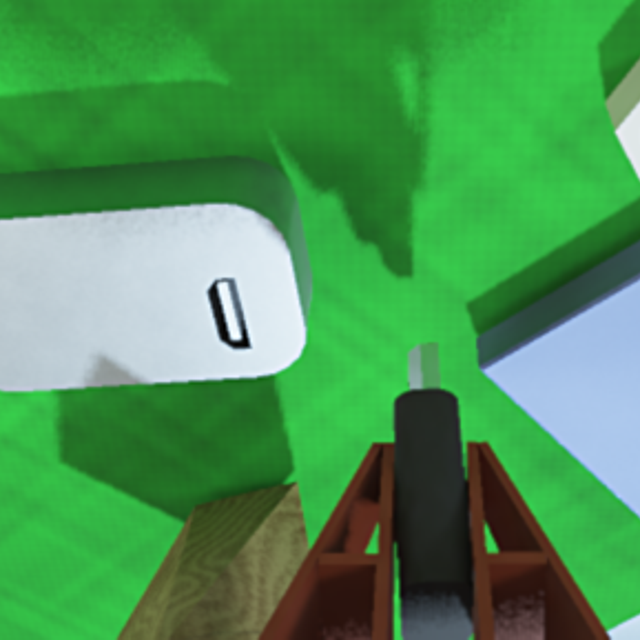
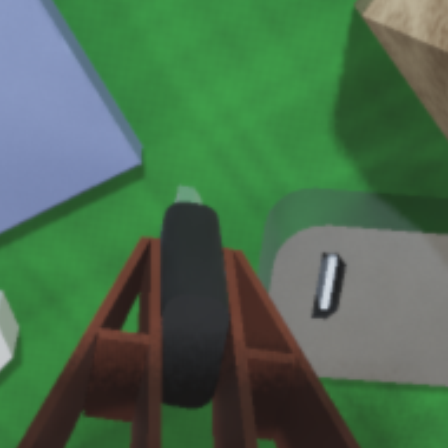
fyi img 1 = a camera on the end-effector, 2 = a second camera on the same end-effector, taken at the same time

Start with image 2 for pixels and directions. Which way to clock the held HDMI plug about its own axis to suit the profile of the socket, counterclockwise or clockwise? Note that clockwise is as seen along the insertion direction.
Counterclockwise
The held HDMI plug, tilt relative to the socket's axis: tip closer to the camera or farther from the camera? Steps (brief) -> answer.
If it were straight, the held HDMI plug would be seen about 34° from end-on
It's seen about 27° from end-on
Its back end leans 34 - 27 = 7° closer to the camera, so its tip points farther from the camera
Answer: Farther
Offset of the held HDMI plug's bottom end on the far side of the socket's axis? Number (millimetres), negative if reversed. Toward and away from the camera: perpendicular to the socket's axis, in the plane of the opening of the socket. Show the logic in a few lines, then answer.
Image 2: tip at (184, 223), socket at (329, 286)
Image 1: tip at (423, 371), socket at (228, 315)
Let g be the gap along the axis, d the offset away from image 2's camera, and s the offset to the right in image 2
s ≈ -23.6 mm
In image 2 it looks -16.0 mm out along the axis: 0.64 g + 0.77 d + 0.09 s = -16.0
In image 1 it looks 2.1 mm out along the axis: 0.69 g - 0.57 d + 0.45 s = 2.1
Solving: g = 2.1 mm, d = -19.8 mm
Answer: -19.8
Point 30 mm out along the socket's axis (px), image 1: (185, 485)
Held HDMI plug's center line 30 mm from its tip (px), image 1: (434, 566)
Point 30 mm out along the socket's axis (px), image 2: (370, 420)
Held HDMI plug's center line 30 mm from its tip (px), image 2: (188, 325)
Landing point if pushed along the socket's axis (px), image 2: (184, 217)
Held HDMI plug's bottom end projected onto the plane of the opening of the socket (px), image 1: (423, 362)
